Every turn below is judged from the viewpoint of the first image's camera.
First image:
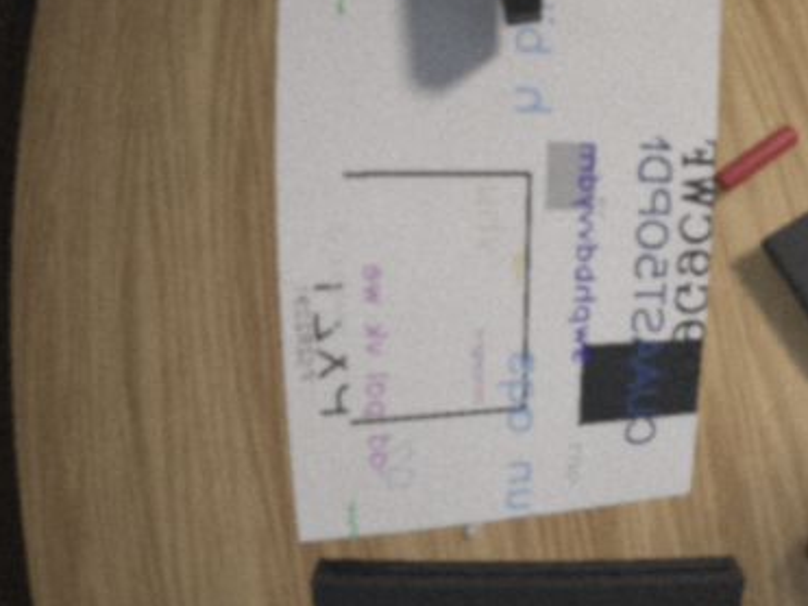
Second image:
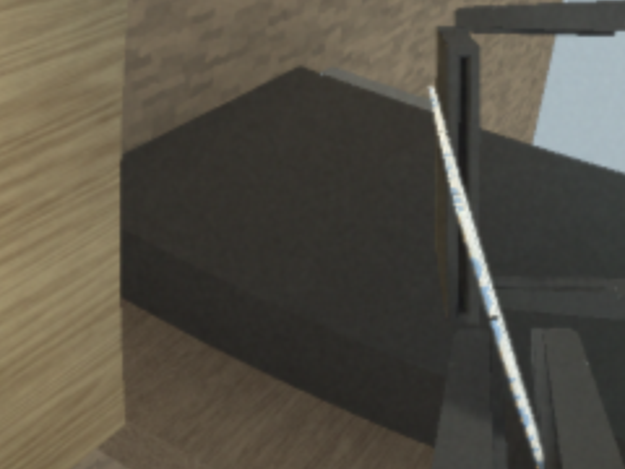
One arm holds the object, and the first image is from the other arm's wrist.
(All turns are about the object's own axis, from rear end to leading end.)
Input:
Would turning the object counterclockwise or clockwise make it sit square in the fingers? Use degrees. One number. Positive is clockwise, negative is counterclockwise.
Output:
16

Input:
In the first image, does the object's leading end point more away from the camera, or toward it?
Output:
Away

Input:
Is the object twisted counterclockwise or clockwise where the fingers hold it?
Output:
Counterclockwise
